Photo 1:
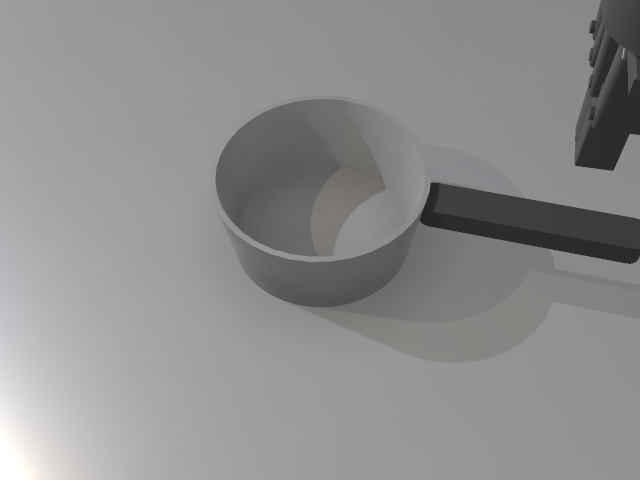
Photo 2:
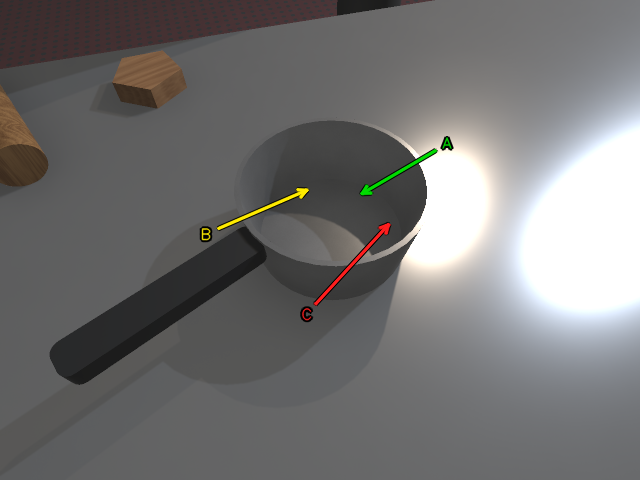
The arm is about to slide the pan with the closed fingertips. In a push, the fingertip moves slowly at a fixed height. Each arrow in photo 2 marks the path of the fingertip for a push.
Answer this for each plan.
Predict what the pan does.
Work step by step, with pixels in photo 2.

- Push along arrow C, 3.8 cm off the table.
Center of mass: (322, 221)
Path: (315, 303) to (388, 224)
Looking along the push, its line passes 4.3 cm right of the center of mass.
Pushing on the right turns it counterclockwise.
Answer: It slides, and turns counterclockwise by about 45° (seen from above).
